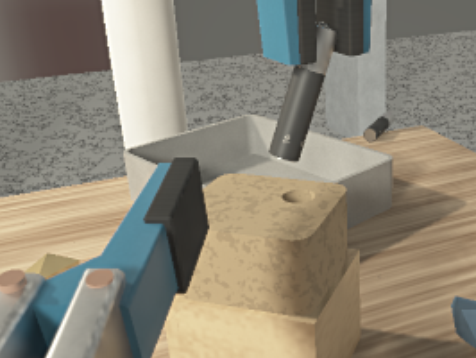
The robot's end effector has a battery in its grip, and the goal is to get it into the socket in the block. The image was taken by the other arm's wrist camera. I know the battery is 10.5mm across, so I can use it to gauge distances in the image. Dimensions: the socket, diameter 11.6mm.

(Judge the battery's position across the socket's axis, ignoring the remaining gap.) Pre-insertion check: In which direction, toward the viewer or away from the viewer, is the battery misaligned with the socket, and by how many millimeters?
Toward the viewer, 3.0 mm
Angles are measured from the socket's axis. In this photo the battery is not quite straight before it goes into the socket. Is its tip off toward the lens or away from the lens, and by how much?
Toward the lens, 11.7°
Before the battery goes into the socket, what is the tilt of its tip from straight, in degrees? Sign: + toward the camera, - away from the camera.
+11.7°
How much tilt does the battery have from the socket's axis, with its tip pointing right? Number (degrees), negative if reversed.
-20.1
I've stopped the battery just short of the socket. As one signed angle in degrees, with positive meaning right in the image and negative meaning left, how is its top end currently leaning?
20.1°
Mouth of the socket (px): (298, 196)
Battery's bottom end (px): (283, 157)
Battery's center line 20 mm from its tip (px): (301, 99)
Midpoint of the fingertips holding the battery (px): (317, 54)
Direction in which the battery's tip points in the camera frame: [-0.31, 0.93, 0.18]
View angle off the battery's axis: 81.7°
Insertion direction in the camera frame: [0.01, 0.91, 0.42]
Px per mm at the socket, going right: 2.9
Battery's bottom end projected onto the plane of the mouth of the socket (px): (286, 200)
